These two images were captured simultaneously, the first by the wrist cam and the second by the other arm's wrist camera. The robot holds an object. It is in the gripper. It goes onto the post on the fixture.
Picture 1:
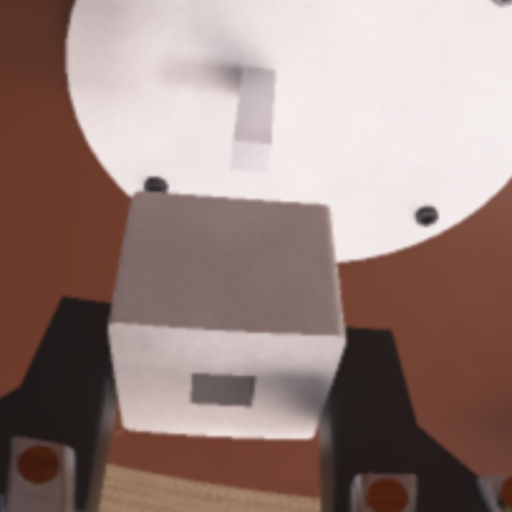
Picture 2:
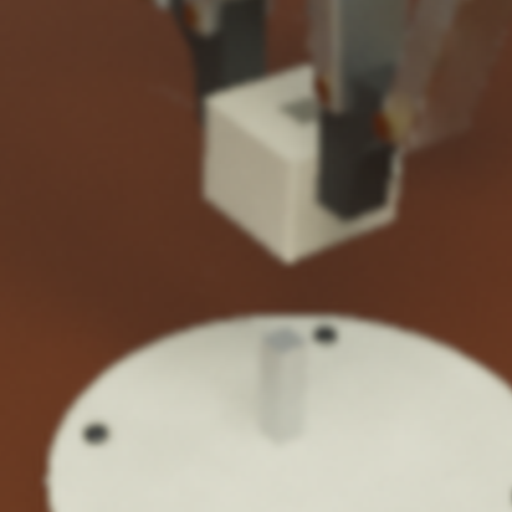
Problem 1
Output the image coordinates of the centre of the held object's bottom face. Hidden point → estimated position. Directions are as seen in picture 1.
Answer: [226, 261]
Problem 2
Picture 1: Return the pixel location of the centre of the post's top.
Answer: [250, 157]
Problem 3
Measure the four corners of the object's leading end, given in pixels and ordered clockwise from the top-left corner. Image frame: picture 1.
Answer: [131, 188], [332, 202], [304, 319], [138, 309]
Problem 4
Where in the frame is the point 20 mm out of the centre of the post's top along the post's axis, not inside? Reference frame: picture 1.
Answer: [242, 242]
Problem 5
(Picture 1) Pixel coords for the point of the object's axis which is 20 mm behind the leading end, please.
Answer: [222, 386]
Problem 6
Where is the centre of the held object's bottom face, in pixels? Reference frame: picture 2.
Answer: [298, 206]
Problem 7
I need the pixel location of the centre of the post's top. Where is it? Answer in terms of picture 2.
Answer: [284, 339]
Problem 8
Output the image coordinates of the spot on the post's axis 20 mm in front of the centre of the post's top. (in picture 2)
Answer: [287, 253]
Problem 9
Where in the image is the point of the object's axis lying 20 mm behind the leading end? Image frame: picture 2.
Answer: [305, 114]
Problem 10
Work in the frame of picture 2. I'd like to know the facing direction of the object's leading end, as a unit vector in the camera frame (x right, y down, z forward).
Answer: [0.03, 0.69, 0.72]
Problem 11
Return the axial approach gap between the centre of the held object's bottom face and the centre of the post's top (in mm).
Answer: 28 mm
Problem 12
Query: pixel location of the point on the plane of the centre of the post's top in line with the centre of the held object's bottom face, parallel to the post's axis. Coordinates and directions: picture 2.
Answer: [294, 327]
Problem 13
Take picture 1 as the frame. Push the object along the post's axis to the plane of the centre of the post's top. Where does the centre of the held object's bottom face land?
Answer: [240, 137]
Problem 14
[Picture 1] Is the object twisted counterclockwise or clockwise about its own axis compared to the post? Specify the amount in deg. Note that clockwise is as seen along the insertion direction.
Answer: 0°
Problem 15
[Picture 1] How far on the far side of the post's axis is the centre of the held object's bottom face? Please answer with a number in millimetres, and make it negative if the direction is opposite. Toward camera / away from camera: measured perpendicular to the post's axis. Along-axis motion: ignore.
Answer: -4
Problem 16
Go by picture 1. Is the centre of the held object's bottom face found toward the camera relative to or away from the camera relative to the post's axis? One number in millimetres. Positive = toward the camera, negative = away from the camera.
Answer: 4
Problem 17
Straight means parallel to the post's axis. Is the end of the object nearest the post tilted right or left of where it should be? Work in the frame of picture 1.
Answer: left
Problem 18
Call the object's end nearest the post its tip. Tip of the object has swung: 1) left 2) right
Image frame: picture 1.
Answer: 1
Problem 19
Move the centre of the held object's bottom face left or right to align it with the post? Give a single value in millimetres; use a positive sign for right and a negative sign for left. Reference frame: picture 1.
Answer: 2
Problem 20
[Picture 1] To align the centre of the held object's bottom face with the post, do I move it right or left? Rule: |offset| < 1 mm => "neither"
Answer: right
